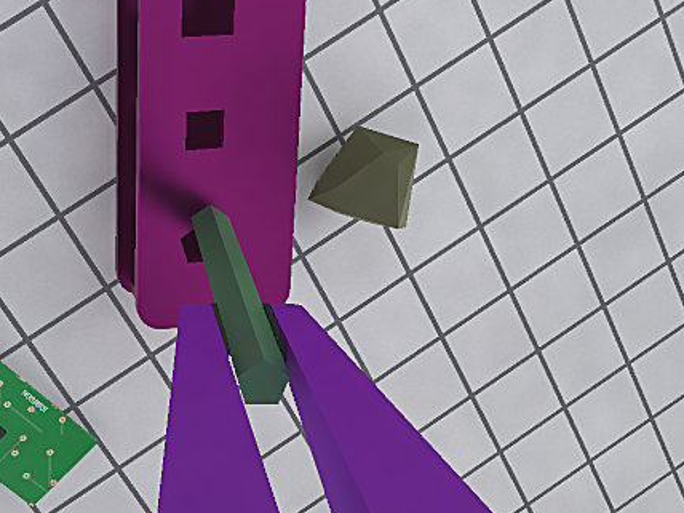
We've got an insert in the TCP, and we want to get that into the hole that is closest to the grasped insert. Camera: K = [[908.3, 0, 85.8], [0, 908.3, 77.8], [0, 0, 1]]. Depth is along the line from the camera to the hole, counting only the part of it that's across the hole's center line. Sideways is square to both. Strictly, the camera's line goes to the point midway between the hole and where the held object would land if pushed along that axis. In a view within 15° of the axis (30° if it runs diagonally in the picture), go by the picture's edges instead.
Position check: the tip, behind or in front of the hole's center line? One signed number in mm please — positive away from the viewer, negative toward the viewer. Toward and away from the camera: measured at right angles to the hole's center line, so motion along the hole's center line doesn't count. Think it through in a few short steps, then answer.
Tip at [209, 223], hole at [201, 244]
Gap along the axis ≈ 3.4 mm
Pushed straight in, it lands at [204, 217]
Its miss has a component of 17.6 px toward the viewer
Scale that way ≈ 3.62 px/mm
Offset = 17.6 / 3.62 = 4.9 mm
So: -4.9
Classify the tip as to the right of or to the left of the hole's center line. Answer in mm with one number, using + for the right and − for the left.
4.8
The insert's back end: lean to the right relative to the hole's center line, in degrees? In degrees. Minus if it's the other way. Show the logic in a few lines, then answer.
Tip at [209, 223]
50 mm back along its center line: [246, 334]
If it were straight, that would be at [302, 325]
The difference has a component of 48.6 px to the left
At about 5.37 px/mm, that's 48.6 / 5.37 = 9.1 mm
Its back end leans asin(9.1 / 50) = 10° that way, so its tip points to the right
So: -10
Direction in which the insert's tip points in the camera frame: [-0.01, -0.26, 0.97]
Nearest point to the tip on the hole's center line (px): [206, 249]
